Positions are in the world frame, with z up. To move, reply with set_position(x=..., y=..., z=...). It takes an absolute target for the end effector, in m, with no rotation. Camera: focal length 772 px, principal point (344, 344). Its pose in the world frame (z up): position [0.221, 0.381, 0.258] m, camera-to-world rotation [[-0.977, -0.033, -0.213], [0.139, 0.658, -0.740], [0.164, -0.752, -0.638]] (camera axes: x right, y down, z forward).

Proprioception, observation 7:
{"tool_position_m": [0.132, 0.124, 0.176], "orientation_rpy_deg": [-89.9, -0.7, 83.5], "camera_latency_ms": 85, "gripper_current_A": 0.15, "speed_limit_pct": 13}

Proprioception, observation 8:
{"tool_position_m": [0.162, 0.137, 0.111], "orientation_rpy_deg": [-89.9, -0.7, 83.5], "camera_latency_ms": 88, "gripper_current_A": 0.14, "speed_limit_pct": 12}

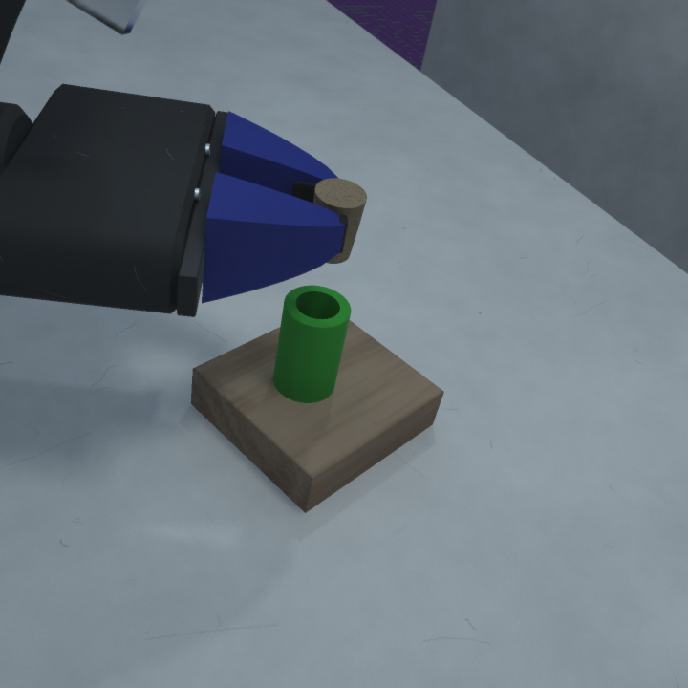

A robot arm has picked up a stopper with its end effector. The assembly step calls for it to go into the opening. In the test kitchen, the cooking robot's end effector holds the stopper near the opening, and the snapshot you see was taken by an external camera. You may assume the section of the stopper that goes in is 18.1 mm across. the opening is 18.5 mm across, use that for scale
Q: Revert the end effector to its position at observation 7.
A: set_position(x=0.132, y=0.124, z=0.176)
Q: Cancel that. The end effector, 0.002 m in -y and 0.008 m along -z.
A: set_position(x=0.162, y=0.135, z=0.103)
